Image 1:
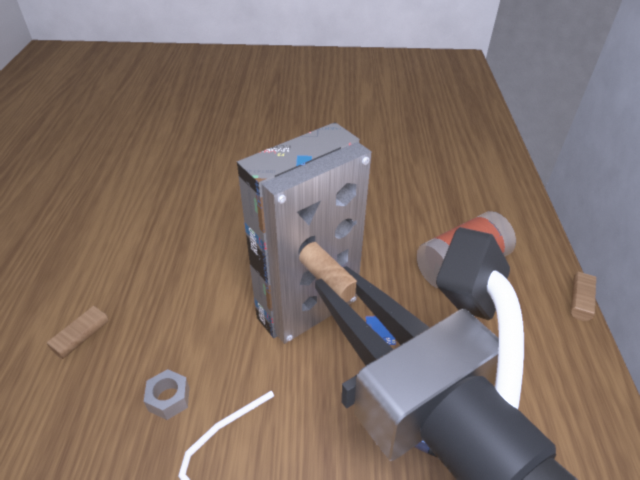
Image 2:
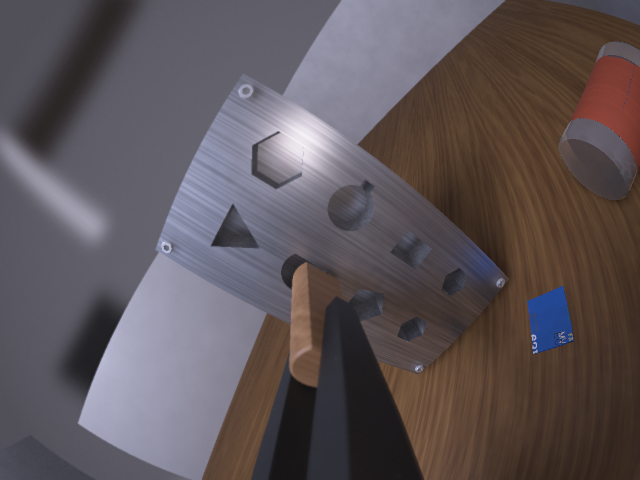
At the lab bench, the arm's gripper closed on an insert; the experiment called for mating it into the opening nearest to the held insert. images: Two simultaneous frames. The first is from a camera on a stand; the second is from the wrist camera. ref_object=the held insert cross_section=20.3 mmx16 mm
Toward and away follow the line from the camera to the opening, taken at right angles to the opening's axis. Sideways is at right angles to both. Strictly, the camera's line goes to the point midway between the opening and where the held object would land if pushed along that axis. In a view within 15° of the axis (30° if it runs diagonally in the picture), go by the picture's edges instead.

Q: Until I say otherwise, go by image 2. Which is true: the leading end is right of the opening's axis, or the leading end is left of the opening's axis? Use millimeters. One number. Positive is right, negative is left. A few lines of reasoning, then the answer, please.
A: Leading end at [315, 280], opening at [304, 273]
Gap along the axis ≈ 0.2 mm
Pushed straight in, it lands at [315, 279]
Its miss has a component of 10.4 px right
Scale that way ≈ 2.26 px/mm
Offset = 10.4 / 2.26 = 4.6 mm
So: 4.6

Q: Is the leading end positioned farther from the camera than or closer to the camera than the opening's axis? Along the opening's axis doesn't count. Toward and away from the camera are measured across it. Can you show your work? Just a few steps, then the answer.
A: Image 2: leading end at [315, 280], opening at [304, 273]
Image 1: leading end at [309, 252], opening at [309, 246]
Let g be the gap along the axis, d the offset away from image 2's camera, and s the offset to the right in image 2
s ≈ 4.6 mm
In image 2 it looks 3.1 mm out along the axis: 0.49 g + 0.87 d - 0.04 s = 3.1
In image 1 it looks 3.0 mm out along the axis: 0.82 g + 0.06 d + 0.57 s = 3.0
Solving: g = 0.2 mm, d = 3.7 mm
So: farther
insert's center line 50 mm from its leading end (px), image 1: [349, 291]
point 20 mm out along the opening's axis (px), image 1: [324, 261]
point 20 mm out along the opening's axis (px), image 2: [305, 299]
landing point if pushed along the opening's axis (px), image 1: [309, 252]
